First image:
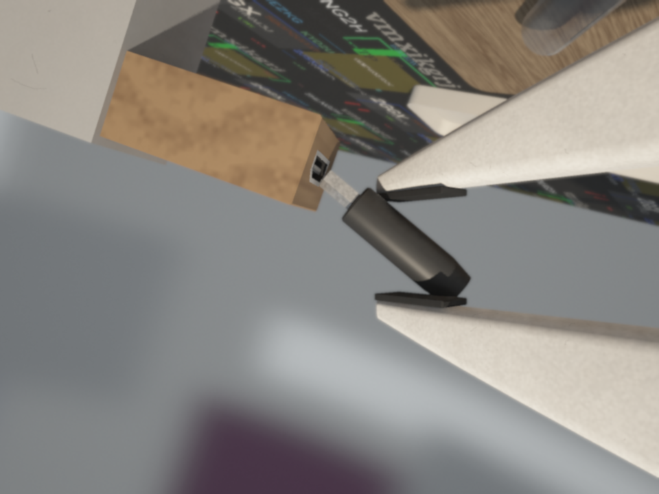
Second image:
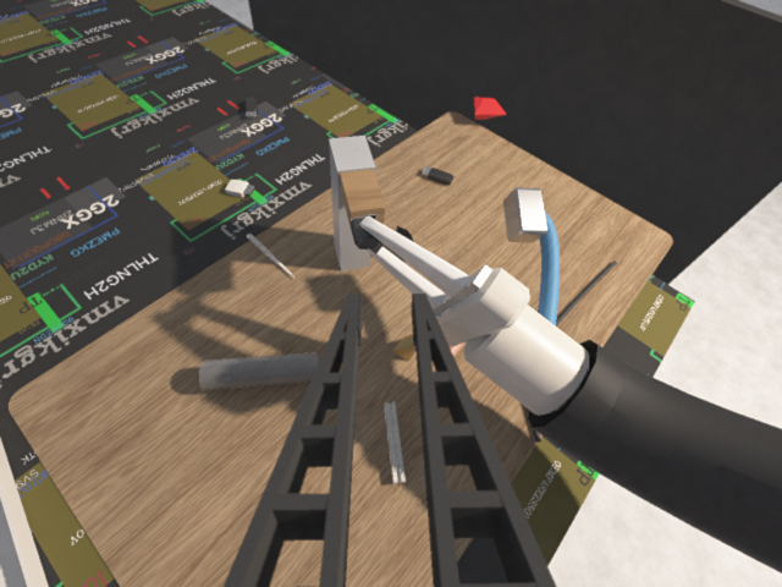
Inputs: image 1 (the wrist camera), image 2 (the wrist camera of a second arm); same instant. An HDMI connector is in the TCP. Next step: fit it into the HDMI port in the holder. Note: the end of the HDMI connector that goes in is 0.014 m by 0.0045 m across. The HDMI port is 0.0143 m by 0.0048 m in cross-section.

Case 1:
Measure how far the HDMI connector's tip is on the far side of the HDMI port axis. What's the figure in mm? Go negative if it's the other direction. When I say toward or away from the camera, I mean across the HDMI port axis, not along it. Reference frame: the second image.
-3
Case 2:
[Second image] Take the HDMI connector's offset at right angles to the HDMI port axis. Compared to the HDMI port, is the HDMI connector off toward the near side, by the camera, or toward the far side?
Toward the near side, 3 mm.
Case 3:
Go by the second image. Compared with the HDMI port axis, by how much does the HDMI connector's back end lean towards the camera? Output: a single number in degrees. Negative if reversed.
21
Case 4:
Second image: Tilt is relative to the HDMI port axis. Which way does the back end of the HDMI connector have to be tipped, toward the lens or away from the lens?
Away from the lens
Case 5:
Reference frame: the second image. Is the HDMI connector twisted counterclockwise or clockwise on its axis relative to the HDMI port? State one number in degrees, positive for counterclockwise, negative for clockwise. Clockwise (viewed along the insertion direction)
-1
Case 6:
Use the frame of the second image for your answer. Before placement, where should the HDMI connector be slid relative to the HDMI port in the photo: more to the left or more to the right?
It should be slid more to the right.
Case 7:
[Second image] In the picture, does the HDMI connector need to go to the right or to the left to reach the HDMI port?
It needs to go to the right.
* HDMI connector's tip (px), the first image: (327, 179)
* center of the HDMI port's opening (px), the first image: (319, 170)
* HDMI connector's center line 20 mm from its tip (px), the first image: (390, 233)
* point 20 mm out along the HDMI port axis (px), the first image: (402, 199)
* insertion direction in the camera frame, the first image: [-0.93, -0.34, 0.14]
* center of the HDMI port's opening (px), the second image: (367, 217)
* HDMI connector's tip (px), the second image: (359, 218)
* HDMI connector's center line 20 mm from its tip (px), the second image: (363, 230)
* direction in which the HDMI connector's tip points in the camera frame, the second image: [-0.20, -0.57, 0.79]
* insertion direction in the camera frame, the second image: [-0.24, -0.81, 0.53]
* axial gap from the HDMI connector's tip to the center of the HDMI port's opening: 1 mm
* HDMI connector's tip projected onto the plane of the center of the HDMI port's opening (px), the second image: (359, 217)
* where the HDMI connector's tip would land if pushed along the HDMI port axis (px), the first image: (322, 178)
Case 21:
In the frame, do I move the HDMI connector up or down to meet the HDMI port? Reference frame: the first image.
up
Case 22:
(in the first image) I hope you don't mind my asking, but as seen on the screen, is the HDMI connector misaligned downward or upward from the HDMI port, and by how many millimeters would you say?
Downward, 2 mm
